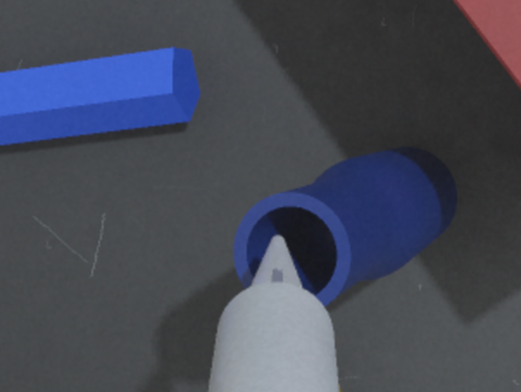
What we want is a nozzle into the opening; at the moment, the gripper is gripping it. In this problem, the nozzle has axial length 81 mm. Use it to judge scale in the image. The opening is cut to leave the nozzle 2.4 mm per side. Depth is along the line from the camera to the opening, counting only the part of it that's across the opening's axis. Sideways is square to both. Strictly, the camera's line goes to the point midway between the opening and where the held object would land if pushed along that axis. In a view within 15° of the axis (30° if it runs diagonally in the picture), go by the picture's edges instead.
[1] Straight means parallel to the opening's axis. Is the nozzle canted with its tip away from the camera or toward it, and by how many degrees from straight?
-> Tip away from the camera, 9°

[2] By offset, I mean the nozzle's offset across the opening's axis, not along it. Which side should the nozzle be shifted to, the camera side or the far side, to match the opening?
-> The far side, 1.8 mm.

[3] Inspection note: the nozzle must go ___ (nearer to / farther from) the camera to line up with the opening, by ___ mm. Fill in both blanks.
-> Farther from, 1.8 mm

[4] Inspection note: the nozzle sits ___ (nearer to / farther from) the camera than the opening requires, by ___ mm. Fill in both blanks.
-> Nearer to, 1.8 mm

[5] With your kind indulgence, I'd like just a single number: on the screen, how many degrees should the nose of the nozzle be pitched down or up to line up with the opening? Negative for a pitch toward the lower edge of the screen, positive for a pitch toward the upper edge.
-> -19°

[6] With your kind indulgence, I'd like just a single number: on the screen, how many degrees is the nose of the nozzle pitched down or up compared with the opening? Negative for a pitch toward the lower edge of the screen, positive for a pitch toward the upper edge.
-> +19°

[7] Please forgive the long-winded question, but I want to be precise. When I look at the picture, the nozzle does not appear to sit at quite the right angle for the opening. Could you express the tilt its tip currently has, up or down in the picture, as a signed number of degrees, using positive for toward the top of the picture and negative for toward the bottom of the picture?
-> +19°

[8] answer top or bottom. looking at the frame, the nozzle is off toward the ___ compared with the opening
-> top

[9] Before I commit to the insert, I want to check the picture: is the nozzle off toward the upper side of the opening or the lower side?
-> It's off toward the upper side in the picture.

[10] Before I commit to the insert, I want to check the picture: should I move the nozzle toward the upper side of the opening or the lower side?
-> Move it toward the lower side in the picture.
